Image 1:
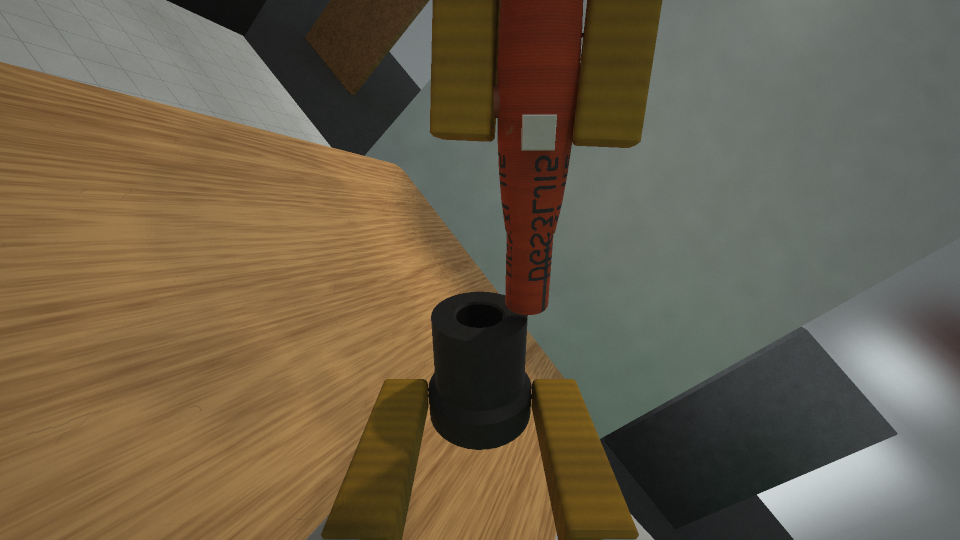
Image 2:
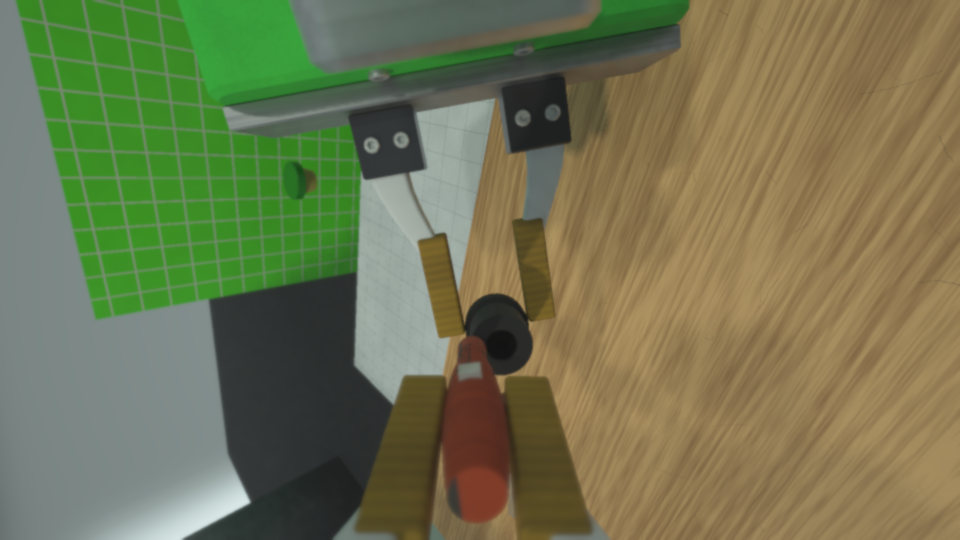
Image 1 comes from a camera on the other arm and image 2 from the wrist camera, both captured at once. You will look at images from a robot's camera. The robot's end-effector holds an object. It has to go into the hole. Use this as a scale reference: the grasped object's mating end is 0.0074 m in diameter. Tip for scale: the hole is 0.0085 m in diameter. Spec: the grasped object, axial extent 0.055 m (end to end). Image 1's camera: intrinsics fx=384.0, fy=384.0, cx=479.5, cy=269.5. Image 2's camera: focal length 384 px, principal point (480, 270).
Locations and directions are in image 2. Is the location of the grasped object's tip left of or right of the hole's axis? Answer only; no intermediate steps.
left
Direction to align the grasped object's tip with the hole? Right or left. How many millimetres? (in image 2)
right, 8 mm
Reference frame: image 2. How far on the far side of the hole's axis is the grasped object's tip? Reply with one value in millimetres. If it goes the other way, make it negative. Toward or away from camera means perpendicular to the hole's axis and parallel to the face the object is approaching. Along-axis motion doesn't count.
-1
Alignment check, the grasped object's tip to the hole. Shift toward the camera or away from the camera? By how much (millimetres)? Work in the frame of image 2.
away, 1 mm
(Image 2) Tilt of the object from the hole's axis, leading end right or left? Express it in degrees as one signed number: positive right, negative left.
0
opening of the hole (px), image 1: (479, 313)
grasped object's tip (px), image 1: (526, 304)
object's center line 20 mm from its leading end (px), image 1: (532, 189)
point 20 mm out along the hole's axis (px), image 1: (478, 205)
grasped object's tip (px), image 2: (471, 348)
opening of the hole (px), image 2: (501, 345)
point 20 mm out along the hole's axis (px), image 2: (510, 375)
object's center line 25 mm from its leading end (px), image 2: (473, 390)
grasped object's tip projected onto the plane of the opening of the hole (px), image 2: (471, 345)
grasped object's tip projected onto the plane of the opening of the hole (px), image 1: (525, 318)
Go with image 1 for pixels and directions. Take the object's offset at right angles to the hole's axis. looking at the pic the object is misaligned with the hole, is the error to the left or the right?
to the right
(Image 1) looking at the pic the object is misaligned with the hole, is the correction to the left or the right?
to the left
